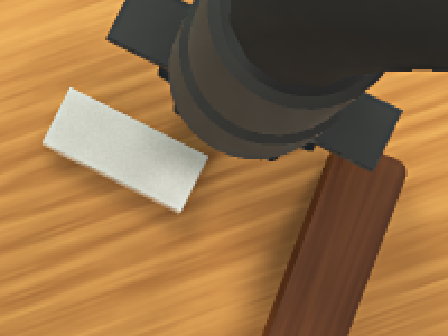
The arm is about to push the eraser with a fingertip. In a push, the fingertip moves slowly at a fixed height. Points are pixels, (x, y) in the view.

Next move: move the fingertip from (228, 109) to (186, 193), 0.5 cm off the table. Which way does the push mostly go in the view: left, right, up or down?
down

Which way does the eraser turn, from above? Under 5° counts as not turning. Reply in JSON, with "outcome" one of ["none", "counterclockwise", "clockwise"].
{"outcome": "clockwise"}
